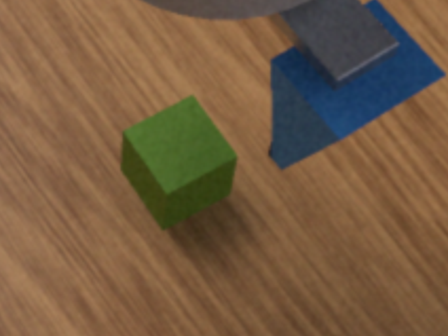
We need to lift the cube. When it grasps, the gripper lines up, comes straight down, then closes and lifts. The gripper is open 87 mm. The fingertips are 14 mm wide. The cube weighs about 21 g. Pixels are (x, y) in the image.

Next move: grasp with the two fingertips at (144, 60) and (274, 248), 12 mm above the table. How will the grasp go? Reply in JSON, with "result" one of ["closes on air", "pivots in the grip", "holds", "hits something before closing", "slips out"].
{"result": "holds"}
